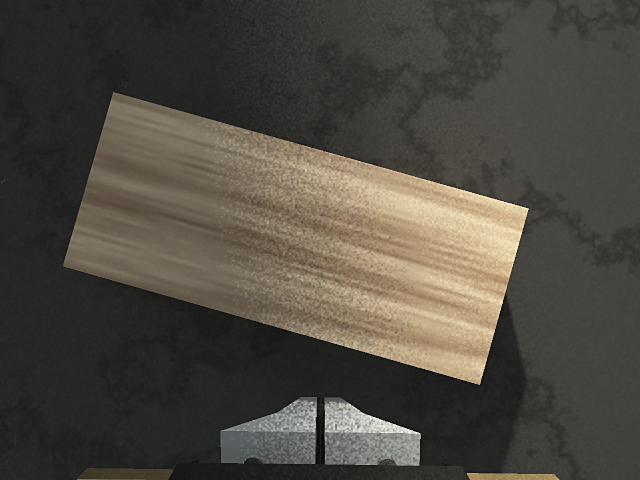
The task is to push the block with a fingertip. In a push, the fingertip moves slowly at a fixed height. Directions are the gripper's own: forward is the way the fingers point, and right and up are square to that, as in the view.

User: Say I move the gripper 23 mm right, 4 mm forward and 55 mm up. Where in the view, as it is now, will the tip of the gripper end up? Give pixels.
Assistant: (387, 266)

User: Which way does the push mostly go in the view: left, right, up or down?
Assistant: up

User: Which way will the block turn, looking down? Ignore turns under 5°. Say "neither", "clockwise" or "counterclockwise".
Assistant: counterclockwise

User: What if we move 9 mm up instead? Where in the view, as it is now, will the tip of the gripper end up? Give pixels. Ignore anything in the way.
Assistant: (320, 394)

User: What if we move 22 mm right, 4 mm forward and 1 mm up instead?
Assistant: (379, 414)
